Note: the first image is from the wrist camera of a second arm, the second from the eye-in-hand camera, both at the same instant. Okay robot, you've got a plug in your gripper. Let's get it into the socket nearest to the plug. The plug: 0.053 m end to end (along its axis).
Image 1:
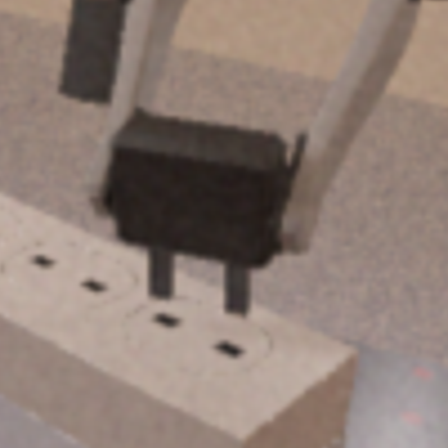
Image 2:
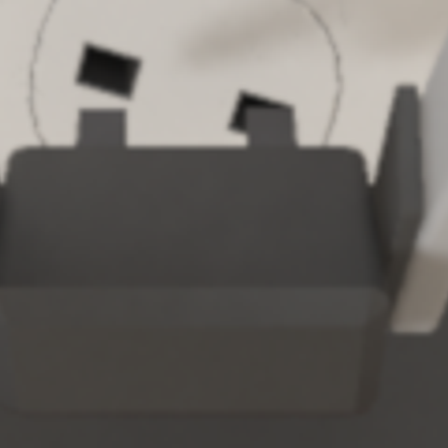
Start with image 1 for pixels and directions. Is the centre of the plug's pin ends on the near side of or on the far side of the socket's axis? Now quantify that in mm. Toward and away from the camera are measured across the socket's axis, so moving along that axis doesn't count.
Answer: Far side, 0.1 mm

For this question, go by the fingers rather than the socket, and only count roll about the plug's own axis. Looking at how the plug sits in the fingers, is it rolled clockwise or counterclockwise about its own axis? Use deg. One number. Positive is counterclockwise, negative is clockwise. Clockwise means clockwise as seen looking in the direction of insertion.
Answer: 0.0

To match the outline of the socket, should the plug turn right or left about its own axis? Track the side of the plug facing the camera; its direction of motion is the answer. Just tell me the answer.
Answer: Left

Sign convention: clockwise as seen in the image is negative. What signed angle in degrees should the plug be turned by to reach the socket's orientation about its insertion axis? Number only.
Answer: -17.7

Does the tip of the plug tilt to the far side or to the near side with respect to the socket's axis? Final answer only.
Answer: Far side

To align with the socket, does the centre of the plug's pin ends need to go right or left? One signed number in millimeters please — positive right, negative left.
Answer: 0.3

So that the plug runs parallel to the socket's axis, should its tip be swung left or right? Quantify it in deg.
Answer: Left, 4.8°
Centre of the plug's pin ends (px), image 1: x=199, y=304
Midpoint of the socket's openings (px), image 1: x=197, y=334
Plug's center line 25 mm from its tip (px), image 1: x=198, y=227
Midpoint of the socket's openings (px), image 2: x=185, y=95
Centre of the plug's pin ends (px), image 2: x=186, y=120
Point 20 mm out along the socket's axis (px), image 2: x=192, y=151
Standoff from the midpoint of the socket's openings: 9.5 mm
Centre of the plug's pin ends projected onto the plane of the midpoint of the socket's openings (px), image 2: x=183, y=95
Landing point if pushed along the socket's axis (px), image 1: x=196, y=334

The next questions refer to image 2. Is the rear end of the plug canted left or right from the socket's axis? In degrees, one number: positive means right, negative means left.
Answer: -3.4
